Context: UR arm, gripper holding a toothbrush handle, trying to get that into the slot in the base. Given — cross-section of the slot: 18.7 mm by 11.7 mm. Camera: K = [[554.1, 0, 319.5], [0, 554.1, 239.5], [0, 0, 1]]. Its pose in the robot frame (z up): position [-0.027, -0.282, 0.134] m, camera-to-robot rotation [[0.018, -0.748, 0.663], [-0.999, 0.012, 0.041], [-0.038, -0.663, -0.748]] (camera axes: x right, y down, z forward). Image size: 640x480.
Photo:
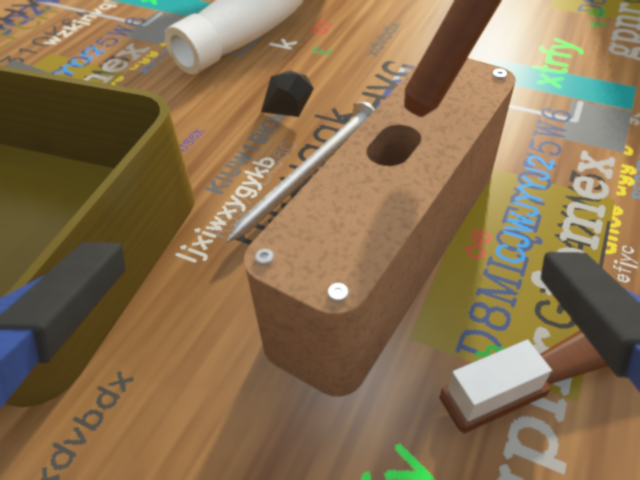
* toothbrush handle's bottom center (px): [415, 109]
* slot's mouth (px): [394, 144]
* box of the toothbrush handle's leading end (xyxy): [404, 102, 426, 117]
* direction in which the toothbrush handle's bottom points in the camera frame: [-0.42, 0.75, 0.50]
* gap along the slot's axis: 11.8 mm
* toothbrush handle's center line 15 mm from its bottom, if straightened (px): [421, 55]
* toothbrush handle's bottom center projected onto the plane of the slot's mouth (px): [411, 146]
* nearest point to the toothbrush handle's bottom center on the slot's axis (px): [397, 108]
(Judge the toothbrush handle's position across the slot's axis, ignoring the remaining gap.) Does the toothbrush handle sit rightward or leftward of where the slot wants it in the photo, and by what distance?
Rightward, 4.6 mm
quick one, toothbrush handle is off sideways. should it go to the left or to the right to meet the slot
to the left
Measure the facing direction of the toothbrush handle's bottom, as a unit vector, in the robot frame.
[-0.24, 0.45, -0.86]
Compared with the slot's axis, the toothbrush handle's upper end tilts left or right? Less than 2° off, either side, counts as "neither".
right
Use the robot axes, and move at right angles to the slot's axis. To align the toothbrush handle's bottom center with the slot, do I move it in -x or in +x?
+x
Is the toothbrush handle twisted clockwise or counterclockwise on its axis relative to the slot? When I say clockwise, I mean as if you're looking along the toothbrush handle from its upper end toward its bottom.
counterclockwise
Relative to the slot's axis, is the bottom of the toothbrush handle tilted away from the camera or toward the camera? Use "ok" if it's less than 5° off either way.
toward
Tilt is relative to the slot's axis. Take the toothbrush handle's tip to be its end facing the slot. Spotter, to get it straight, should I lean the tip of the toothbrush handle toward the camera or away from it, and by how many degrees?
Away from the camera, 19.1°
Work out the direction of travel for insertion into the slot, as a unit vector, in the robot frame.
[0.00, 0.00, -1.00]
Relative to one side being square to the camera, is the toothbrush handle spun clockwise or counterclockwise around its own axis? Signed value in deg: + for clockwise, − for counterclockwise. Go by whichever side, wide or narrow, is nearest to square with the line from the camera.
2.2
